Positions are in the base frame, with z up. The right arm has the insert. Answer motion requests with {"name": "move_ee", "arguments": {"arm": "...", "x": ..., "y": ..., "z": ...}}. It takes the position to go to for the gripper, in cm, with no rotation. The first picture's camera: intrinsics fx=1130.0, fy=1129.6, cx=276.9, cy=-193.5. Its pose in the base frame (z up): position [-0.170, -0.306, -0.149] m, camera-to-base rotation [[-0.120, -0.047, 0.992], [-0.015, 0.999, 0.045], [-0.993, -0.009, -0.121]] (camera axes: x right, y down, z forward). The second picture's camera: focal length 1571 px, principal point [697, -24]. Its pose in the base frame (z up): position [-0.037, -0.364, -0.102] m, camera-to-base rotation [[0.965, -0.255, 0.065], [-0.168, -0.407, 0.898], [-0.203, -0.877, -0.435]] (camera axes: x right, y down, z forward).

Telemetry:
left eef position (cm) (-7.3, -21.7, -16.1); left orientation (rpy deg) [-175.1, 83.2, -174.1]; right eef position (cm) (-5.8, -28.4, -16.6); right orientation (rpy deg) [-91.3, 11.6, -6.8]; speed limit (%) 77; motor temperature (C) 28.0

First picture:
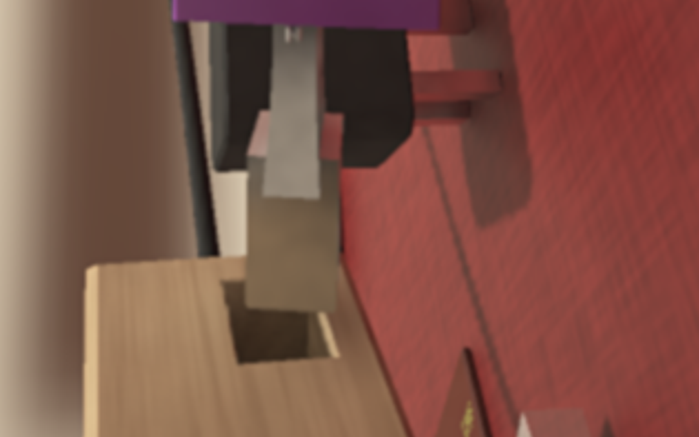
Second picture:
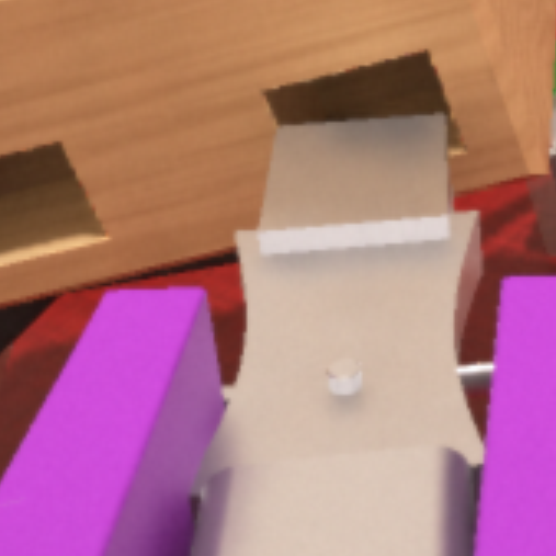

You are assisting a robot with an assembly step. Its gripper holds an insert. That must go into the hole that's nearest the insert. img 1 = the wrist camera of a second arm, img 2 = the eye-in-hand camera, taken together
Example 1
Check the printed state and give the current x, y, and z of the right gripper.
(-5.8, -28.4, -16.6)
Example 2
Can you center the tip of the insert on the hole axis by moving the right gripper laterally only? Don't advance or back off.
{"name": "move_ee", "arguments": {"arm": "right", "x": -5.8, "y": -28.4, "z": -16.4}}
